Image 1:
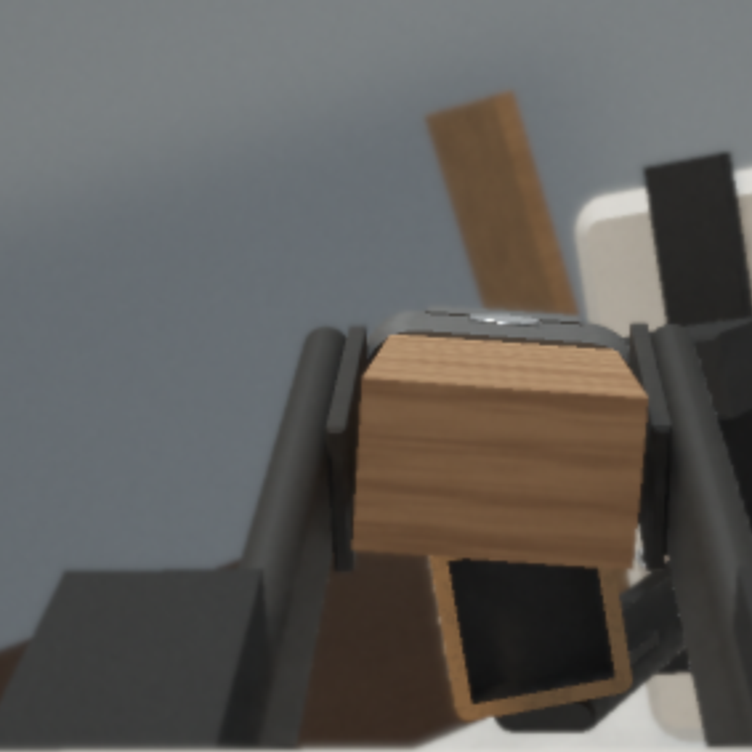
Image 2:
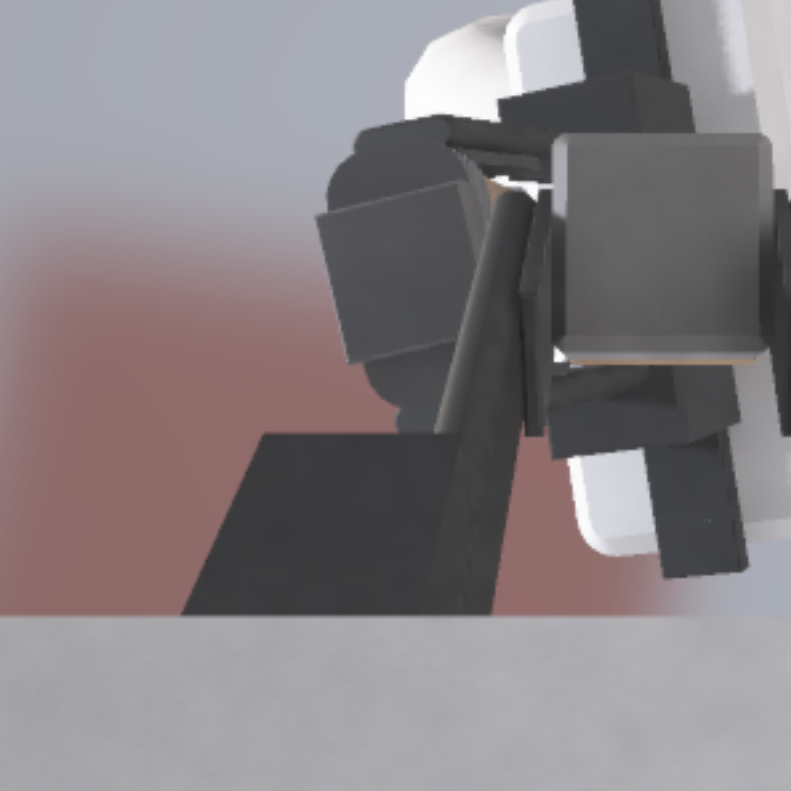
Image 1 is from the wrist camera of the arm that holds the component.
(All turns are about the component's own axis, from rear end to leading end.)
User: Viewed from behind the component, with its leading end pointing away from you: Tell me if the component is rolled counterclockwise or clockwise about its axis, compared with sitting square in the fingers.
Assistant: clockwise
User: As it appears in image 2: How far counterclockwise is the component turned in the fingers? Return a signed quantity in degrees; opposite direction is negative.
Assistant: 4
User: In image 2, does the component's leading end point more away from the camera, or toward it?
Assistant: toward
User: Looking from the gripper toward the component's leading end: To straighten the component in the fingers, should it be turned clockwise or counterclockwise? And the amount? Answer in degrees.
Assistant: counterclockwise, 4°
